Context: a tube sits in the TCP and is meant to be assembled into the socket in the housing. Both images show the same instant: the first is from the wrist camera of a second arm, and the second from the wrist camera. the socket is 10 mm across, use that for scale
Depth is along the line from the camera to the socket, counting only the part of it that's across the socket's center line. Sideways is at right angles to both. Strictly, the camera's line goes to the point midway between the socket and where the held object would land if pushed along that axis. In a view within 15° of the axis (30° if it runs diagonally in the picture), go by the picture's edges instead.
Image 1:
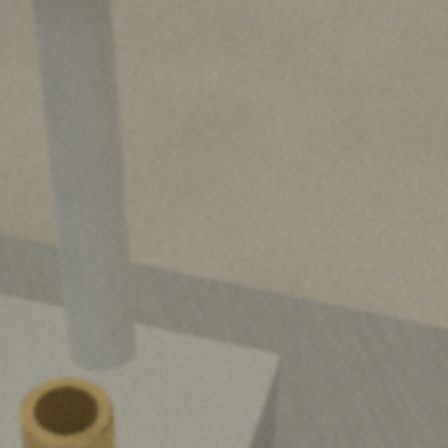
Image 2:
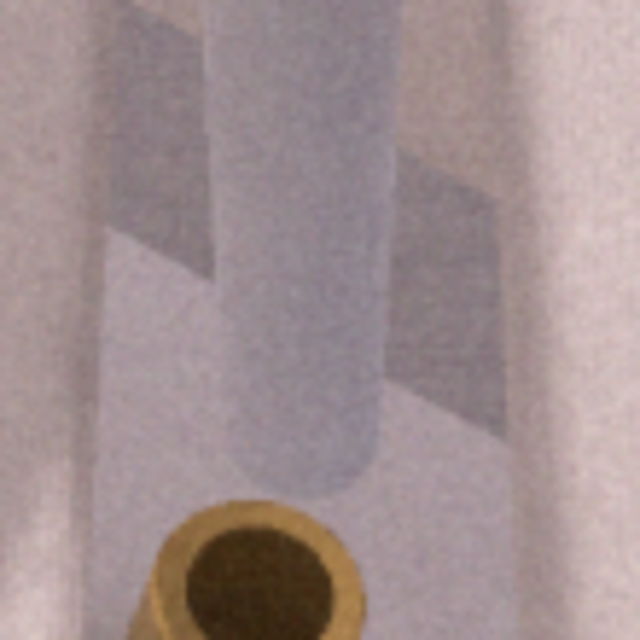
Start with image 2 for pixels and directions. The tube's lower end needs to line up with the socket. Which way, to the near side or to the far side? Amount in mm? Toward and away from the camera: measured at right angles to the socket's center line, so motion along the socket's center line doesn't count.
5.7 mm to the near side

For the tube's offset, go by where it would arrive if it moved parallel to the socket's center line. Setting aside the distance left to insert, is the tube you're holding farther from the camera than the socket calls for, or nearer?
Farther

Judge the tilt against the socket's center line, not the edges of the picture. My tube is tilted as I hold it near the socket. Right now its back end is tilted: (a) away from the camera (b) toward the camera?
b

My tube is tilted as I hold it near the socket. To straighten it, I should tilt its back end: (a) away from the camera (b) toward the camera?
a

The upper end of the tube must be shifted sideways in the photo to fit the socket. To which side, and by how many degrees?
Right, 10.8°

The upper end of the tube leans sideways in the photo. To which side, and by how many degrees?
Left, 10.8°
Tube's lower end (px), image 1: [103, 351]
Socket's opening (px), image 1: [66, 410]
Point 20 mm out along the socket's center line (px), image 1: [58, 315]
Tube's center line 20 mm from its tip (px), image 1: [92, 229]
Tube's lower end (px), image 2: [302, 430]
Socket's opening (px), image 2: [260, 593]
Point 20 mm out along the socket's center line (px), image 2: [325, 458]
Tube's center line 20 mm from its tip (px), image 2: [302, 266]
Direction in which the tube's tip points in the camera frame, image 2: [0.00, 0.70, 0.72]
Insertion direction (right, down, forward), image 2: [-0.20, 0.69, 0.70]
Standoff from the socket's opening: 12.0 mm
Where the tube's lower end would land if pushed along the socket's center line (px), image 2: [265, 511]
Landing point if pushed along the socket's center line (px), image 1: [106, 406]
